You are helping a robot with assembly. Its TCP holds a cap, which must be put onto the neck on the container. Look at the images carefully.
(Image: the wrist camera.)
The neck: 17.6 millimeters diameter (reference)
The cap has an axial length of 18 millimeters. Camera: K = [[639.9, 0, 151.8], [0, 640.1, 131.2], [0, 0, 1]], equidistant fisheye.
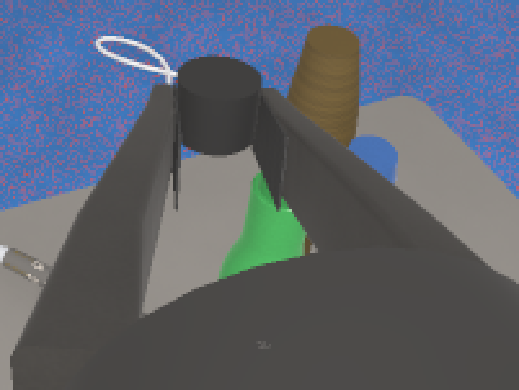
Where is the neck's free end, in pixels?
x=285, y=187
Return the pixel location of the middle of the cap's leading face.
x=214, y=131
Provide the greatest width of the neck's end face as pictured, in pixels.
66
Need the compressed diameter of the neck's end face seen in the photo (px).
42
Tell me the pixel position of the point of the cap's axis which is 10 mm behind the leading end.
x=217, y=101
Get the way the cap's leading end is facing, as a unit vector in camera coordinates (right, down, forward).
[-0.03, 0.81, 0.58]
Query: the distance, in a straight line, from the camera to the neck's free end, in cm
16.9 cm
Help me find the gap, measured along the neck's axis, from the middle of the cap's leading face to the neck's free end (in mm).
2.9
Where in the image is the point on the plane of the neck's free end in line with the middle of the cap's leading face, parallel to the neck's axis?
x=212, y=140
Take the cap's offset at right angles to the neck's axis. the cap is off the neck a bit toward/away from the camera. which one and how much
away, 14.8 mm
